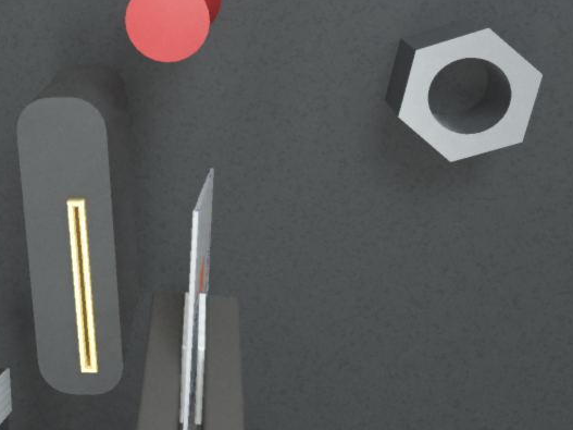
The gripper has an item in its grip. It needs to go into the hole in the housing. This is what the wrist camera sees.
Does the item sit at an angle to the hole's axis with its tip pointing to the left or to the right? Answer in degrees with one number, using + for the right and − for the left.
4

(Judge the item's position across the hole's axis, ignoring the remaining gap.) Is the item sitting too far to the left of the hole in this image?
No

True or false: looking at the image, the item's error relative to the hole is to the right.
True

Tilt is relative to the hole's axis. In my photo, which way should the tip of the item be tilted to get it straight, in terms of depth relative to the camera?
Toward the camera

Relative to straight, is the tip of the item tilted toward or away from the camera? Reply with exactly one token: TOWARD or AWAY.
AWAY

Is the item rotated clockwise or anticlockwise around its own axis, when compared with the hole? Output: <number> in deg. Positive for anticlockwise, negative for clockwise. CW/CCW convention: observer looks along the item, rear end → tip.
-5

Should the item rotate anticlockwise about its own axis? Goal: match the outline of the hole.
yes

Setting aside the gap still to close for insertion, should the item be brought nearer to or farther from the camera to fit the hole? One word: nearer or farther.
farther

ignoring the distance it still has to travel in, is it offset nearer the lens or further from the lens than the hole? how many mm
nearer the lens, 23.9 mm

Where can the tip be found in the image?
(207, 262)

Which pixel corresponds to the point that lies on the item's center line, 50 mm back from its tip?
(198, 312)

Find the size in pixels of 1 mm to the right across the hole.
3.2

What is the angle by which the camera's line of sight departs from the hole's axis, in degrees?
32°

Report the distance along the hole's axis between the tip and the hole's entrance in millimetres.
9.6 mm

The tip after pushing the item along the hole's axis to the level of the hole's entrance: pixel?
(208, 247)

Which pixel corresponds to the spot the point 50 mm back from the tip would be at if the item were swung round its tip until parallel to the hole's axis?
(203, 374)
